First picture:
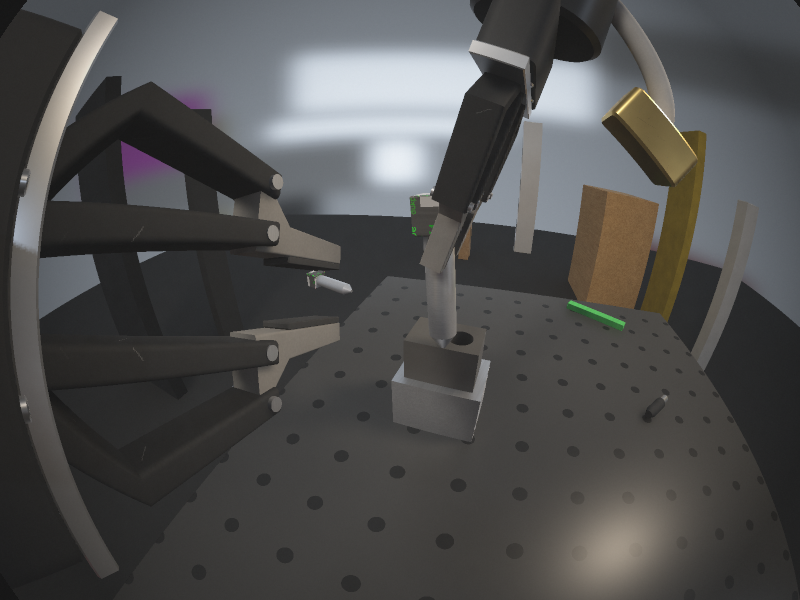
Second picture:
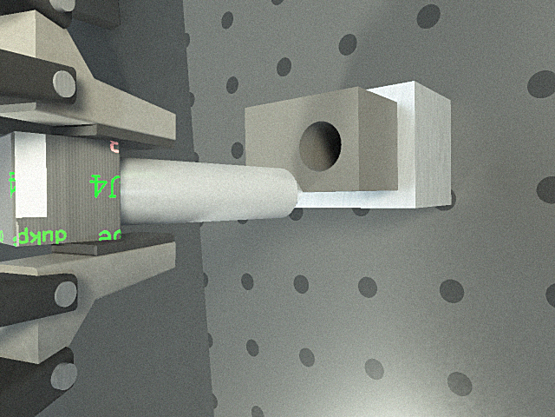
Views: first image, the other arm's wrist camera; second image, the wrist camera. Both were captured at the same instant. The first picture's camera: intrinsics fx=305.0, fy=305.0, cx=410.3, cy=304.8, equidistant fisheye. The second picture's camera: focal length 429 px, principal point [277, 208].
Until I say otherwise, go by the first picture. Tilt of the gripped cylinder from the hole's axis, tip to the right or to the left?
right

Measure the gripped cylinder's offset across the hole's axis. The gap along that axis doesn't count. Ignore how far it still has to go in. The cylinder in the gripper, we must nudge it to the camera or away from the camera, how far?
Away from the camera, 15.1 mm.

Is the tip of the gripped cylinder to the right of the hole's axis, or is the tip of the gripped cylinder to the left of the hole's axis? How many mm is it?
11.4 mm left

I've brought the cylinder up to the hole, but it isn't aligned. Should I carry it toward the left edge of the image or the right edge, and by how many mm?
The right edge, 11.4 mm

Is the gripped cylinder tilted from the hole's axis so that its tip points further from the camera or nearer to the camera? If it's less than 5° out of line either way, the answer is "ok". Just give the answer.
ok
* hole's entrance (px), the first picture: [460, 338]
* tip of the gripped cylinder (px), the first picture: [443, 346]
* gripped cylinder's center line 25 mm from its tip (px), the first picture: [442, 312]
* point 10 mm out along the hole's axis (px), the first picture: [462, 326]
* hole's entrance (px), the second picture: [319, 146]
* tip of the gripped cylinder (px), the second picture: [298, 193]
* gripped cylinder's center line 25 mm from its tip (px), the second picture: [249, 192]
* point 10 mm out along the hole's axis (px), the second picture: [304, 144]
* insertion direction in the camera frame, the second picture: [0.62, -0.04, 0.78]
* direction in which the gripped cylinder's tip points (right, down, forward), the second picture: [0.69, -0.02, 0.72]
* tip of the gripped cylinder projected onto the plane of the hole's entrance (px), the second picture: [301, 193]
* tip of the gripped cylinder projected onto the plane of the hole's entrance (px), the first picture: [443, 348]

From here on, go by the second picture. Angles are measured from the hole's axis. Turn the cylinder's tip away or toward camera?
away

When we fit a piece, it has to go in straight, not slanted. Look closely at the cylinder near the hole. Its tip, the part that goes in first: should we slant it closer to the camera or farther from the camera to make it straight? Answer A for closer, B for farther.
B

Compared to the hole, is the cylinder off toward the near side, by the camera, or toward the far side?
Toward the far side, 6.7 mm.
